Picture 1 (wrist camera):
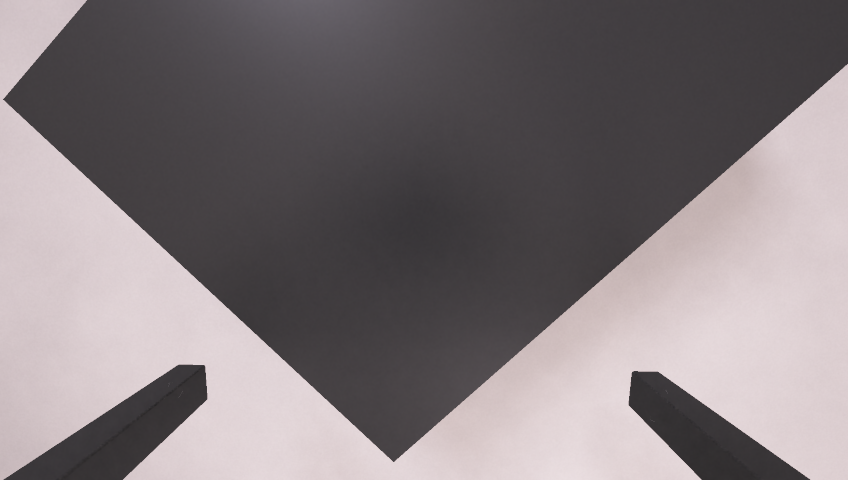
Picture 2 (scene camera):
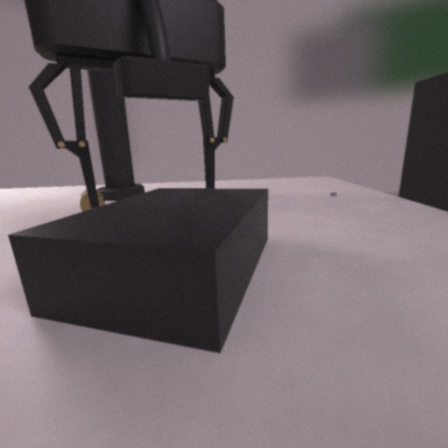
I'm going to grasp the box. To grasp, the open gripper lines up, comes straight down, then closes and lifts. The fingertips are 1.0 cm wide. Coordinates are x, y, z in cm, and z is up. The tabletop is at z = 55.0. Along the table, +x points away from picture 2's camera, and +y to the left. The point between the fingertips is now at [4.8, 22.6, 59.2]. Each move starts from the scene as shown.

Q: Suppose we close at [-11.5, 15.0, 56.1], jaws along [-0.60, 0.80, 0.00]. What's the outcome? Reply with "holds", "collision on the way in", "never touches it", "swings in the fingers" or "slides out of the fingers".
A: slides out of the fingers

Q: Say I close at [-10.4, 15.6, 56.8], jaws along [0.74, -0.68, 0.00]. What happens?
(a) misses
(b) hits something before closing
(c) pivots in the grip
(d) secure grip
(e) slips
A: e

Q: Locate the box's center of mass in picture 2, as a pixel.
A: [177, 237]
